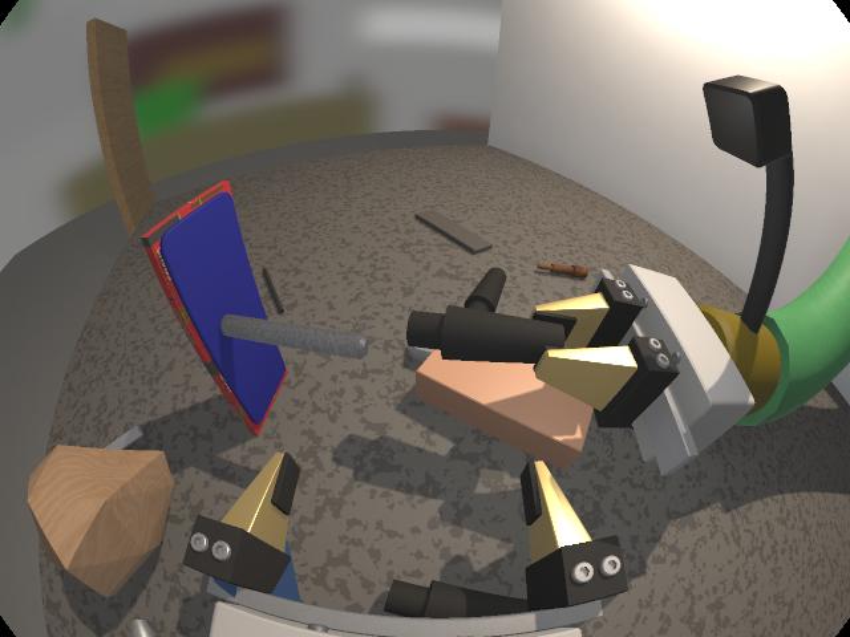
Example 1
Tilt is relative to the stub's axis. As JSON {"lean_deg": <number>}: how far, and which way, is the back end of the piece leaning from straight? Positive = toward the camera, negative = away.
{"lean_deg": 7}
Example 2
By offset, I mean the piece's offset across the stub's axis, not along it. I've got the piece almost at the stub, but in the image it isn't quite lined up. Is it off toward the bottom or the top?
top
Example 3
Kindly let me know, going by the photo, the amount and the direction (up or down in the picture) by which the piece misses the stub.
Up, 9.3 mm
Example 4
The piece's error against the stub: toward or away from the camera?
Away
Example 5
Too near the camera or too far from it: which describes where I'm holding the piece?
Too far from it.
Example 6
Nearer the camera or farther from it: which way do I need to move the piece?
Nearer the camera.
